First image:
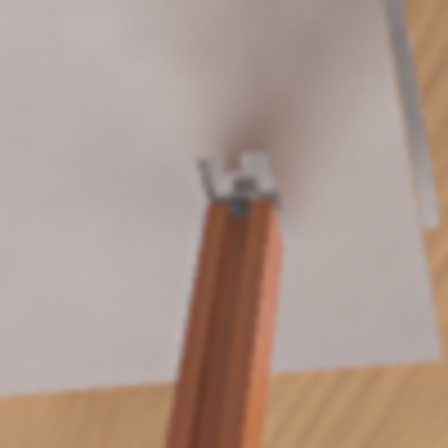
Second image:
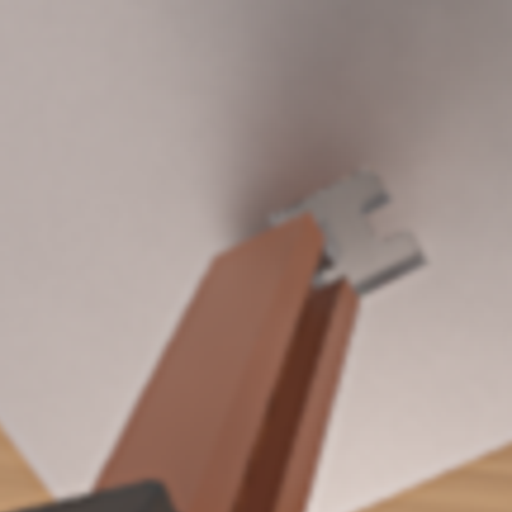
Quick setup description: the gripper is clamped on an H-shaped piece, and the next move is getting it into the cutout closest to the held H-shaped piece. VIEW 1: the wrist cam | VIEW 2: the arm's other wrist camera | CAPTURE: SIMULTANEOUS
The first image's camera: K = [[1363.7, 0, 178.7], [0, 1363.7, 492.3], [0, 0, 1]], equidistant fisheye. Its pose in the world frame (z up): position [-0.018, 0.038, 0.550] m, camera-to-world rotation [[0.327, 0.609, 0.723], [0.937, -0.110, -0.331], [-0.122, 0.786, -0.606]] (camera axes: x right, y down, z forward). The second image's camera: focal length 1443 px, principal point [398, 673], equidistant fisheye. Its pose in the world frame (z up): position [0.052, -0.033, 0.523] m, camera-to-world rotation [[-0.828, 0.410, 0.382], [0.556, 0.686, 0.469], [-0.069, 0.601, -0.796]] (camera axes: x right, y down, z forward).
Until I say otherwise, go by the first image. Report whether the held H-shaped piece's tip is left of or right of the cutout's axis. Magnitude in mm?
Right, 1.6 mm
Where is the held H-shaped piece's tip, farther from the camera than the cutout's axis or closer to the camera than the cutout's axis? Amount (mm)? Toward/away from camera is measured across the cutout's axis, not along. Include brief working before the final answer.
The first image: tip at [246, 223], cutout at [239, 183]
The second image: tip at [288, 276], cutout at [349, 240]
Let g be the gap along the axis, d the offset away from the first image's camera, and s the offset to the right in the first image
s ≈ 1.6 mm
In the first image it looks 5.0 mm out along the axis: 0.64 g + 0.77 d - 0.01 s = 5.0
In the second image it looks -3.8 mm across the axis (right is positive): -0.89 d + 0.45 s = -3.8
Solving: g = 1.7 mm, d = 5.1 mm
So: Farther, 5.1 mm
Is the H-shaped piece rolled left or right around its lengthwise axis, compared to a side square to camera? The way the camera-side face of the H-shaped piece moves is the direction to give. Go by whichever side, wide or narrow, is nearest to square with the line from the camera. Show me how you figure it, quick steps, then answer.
Across its tip, its midline runs from [217, 225] to [274, 221]
Square to the camera, that would run from [217, 219] to [274, 228]
So it's rolled about 16° left
So: Left
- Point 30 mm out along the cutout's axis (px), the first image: [214, 351]
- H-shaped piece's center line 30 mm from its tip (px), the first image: [221, 395]
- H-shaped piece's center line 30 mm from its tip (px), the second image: [218, 455]
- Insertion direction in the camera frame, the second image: [0.07, -0.60, 0.80]
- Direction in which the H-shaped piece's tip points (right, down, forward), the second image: [0.08, -0.60, 0.80]
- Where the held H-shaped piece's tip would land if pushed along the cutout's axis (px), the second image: [291, 268]
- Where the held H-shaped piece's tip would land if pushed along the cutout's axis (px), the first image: [247, 214]
